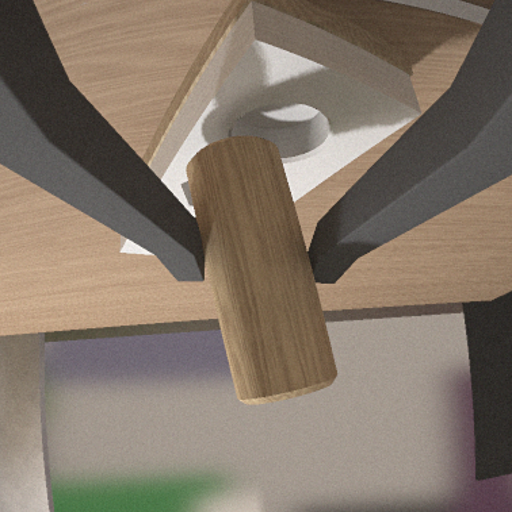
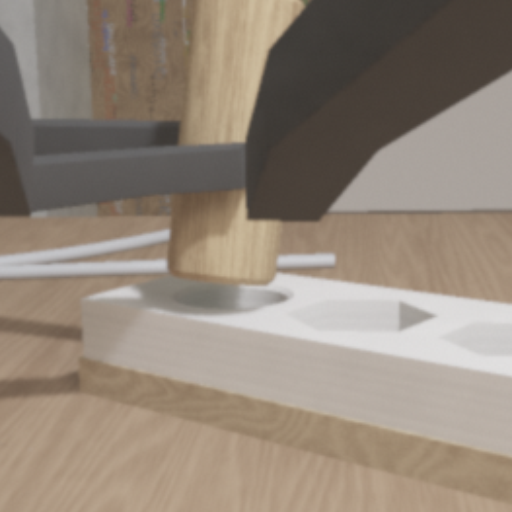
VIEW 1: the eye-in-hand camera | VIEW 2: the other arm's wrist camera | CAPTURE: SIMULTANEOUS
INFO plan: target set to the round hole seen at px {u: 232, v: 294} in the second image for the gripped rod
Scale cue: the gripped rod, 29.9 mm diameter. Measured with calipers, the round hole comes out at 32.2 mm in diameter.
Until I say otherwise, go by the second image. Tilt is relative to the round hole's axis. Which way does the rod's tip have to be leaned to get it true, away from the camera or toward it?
Away
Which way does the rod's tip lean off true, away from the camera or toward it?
Toward
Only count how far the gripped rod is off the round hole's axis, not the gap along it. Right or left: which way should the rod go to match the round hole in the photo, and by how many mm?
Right, 4 mm
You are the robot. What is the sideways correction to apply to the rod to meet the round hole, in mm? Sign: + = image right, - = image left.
+4 mm
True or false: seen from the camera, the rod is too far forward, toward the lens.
True
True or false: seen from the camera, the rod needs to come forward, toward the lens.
False
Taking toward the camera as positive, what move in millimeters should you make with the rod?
-16 mm
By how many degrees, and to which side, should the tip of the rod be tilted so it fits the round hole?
7.2° to the right
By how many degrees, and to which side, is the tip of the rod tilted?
7.2° to the left
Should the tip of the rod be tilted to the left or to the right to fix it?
The tip should be tilted to the right.
